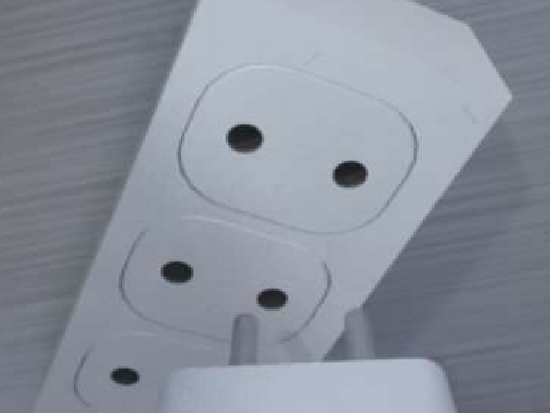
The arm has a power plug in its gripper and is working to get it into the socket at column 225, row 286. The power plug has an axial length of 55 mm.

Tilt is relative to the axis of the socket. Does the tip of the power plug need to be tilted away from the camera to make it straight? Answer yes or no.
no
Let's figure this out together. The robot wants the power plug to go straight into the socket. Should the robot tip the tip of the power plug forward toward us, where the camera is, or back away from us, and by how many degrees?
Forward toward us, 8 degrees.
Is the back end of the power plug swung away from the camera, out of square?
No
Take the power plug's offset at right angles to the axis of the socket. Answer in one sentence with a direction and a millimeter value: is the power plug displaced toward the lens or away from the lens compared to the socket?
It is displaced 3.6 mm toward the lens.
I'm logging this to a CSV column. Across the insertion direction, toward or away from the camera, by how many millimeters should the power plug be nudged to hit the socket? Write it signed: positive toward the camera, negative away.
-3.6
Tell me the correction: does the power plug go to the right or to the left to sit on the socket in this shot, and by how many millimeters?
To the left, 13.7 millimeters
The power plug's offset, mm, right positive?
13.7 mm
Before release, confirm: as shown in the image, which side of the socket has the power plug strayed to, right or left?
Right
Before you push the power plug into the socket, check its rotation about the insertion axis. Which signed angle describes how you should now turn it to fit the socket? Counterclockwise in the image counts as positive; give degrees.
-26°
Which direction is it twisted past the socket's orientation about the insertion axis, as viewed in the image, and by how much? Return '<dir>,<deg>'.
counterclockwise,26
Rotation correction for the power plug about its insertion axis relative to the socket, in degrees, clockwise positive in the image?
+26
